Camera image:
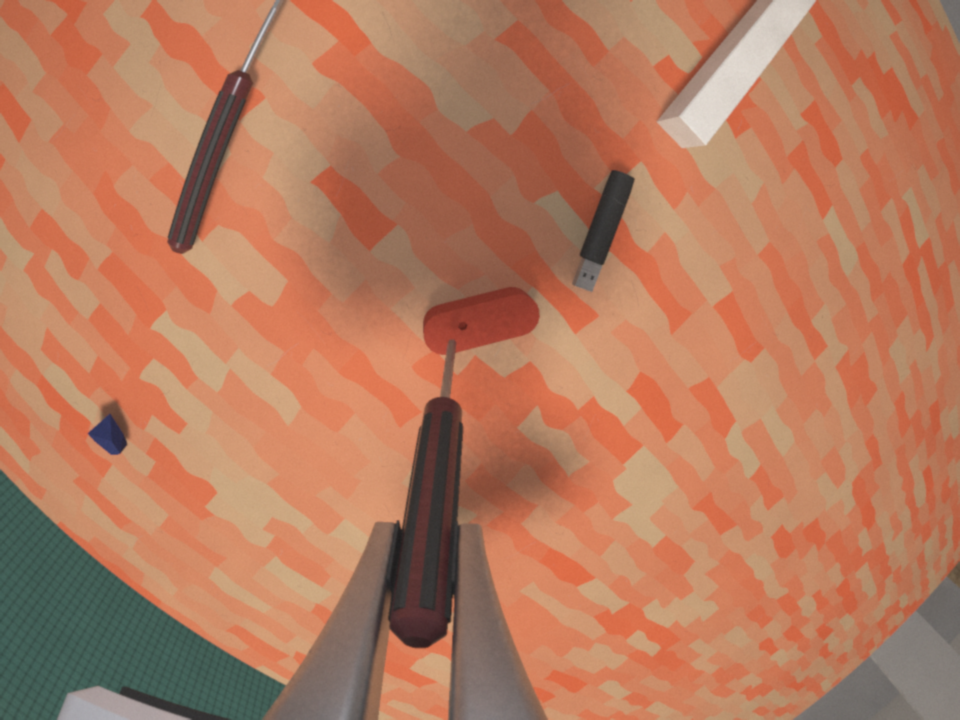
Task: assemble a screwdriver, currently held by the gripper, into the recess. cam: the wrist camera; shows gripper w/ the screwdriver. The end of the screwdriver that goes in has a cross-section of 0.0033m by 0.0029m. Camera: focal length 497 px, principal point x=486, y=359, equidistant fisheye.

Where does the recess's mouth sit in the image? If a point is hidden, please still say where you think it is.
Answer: x=462, y=326

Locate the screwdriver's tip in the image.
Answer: x=452, y=342

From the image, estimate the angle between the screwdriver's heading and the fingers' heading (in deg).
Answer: 0 deg

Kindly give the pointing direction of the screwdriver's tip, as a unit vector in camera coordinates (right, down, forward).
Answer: [0.01, -0.53, 0.85]

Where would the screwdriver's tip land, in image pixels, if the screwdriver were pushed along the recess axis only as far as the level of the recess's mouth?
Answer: x=450, y=336

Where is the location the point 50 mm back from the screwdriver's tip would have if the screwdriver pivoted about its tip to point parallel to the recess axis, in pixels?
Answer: x=464, y=395

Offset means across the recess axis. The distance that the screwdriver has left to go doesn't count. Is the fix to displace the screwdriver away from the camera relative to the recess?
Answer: No

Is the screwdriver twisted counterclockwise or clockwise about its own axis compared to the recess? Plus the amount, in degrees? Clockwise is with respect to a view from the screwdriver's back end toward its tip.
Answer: Hard to tell from this view: probably between 35 deg clockwise and 6 deg clockwise. A closer look or another angle would help.

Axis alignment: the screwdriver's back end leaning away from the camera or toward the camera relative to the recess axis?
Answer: away

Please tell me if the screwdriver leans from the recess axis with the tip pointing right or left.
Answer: right

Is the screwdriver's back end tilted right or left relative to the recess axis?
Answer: left

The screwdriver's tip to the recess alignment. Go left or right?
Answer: right

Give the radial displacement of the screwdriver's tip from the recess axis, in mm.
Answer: 6.1 mm
